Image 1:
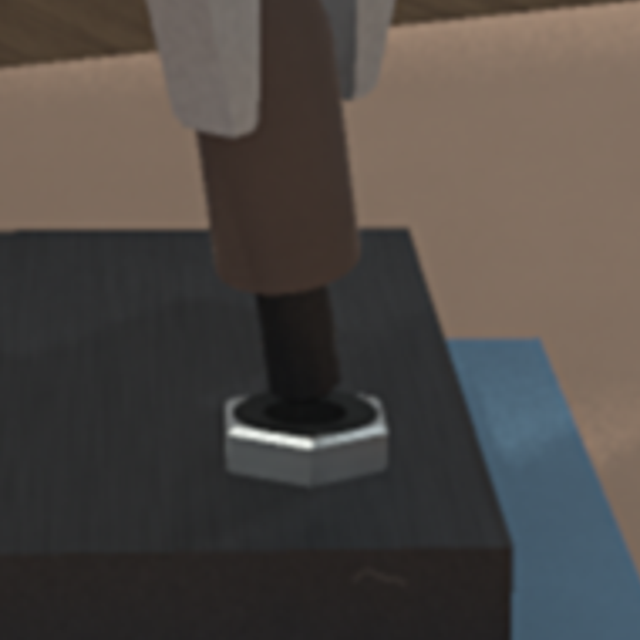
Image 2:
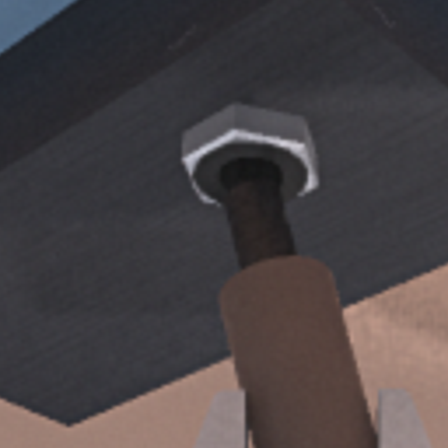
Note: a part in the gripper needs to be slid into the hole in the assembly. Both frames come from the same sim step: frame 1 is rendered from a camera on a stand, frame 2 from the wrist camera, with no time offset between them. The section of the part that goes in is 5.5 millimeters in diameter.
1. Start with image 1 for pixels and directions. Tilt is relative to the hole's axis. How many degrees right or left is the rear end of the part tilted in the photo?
7° left.

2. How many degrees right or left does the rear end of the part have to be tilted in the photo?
7° right.

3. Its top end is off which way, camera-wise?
Toward the camera.

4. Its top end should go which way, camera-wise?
Away from the camera.
